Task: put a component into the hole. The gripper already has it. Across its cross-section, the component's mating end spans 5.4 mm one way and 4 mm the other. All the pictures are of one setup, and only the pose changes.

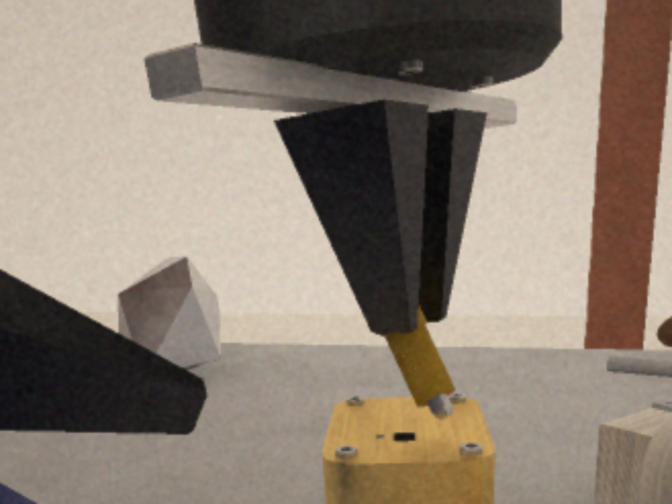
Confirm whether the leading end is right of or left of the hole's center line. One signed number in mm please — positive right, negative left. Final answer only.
+9.4
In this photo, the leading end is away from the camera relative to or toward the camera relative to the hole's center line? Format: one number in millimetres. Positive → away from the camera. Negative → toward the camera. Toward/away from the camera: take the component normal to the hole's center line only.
-0.5
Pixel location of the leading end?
(445, 417)
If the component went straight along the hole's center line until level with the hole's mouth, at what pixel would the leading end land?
(445, 436)

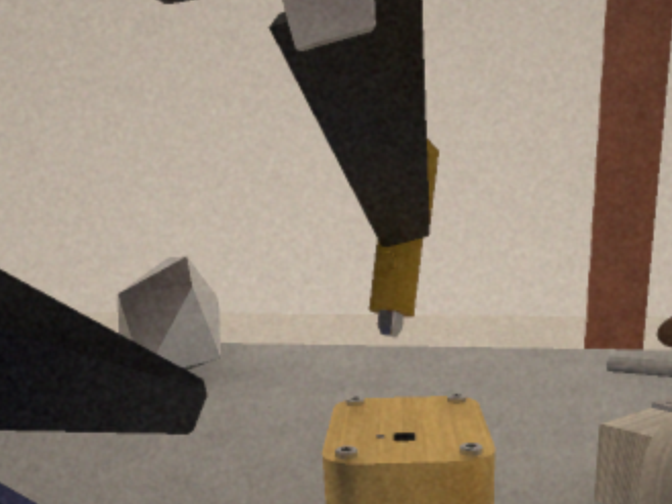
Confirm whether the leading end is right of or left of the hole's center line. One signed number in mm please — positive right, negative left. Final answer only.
-2.8
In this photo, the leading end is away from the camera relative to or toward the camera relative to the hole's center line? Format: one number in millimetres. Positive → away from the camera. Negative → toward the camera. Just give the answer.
-4.3
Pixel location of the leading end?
(388, 335)
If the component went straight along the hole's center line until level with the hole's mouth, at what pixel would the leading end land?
(392, 443)

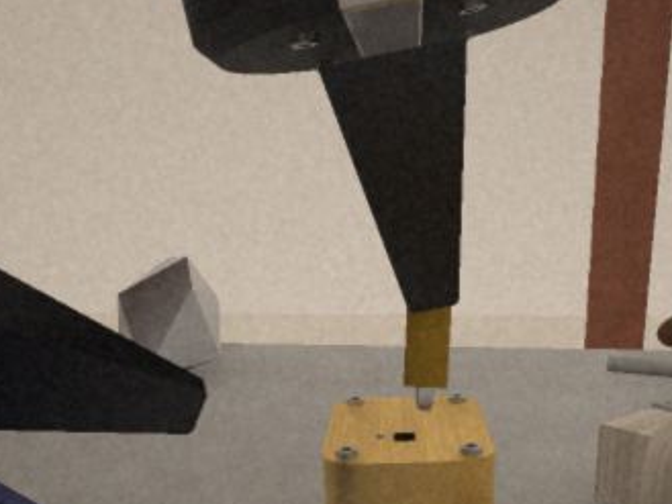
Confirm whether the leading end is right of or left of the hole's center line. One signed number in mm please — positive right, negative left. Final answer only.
+4.5
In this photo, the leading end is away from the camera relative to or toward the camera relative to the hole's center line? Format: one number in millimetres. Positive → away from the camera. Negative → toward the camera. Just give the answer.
-10.8
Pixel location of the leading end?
(424, 410)
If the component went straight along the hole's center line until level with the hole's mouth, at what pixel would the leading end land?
(424, 451)

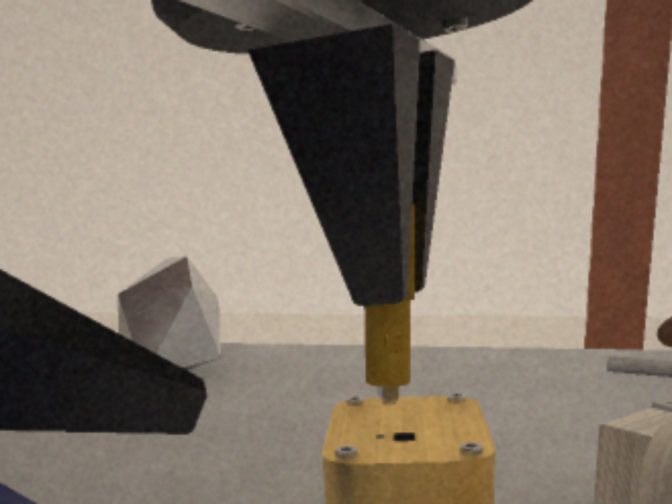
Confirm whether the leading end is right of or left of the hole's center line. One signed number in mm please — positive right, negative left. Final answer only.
-3.3
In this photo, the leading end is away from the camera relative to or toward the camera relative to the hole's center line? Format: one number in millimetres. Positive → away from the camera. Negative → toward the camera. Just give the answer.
-7.8
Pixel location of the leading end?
(388, 403)
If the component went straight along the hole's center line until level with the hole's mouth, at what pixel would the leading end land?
(389, 448)

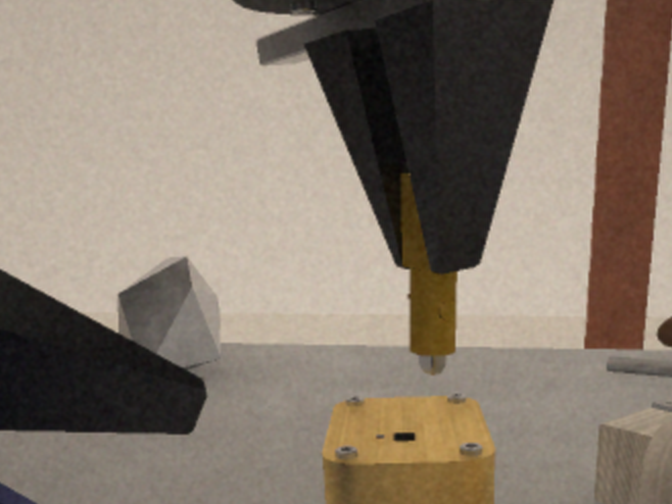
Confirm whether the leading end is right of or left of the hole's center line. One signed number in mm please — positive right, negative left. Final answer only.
+6.5
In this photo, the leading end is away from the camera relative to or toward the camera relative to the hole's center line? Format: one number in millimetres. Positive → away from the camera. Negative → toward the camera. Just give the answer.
-3.3
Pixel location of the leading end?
(432, 372)
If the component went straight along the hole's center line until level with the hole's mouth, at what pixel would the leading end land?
(432, 440)

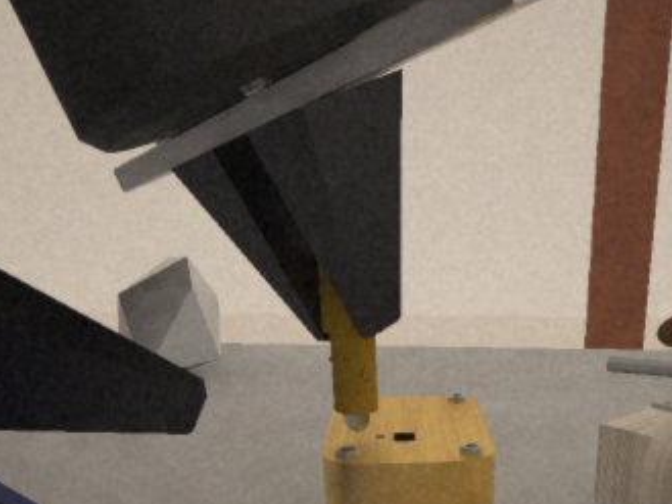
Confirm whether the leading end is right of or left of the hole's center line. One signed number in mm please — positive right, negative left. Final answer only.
-10.7
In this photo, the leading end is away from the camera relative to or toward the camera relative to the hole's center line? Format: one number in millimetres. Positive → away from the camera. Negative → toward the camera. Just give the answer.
+0.9
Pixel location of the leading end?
(357, 429)
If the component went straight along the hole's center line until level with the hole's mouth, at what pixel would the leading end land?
(357, 437)

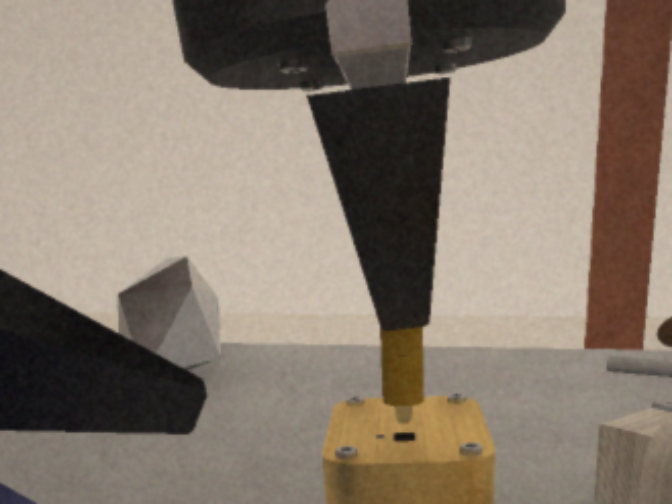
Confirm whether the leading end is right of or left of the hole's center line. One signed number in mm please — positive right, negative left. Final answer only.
0.0
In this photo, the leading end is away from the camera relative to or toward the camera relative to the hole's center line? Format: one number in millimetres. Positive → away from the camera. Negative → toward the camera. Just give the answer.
0.0
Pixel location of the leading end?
(403, 420)
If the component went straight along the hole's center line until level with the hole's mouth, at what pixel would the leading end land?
(404, 436)

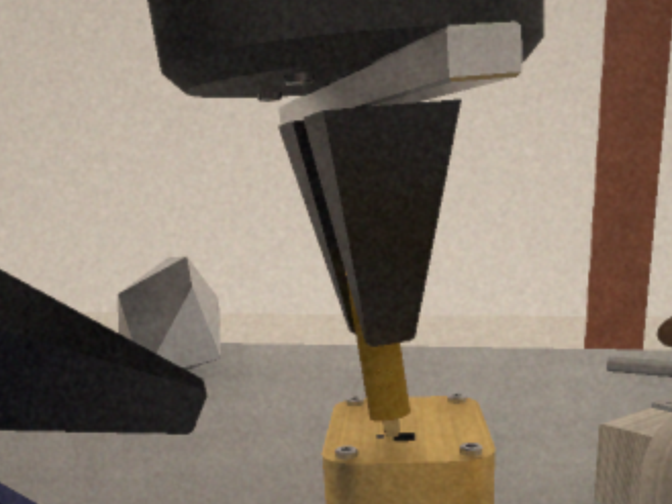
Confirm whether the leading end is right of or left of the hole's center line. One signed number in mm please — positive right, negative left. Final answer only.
-2.5
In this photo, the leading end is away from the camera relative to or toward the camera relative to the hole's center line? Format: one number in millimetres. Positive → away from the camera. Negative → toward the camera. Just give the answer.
-1.1
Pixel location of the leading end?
(393, 434)
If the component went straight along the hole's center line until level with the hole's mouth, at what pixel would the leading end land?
(393, 438)
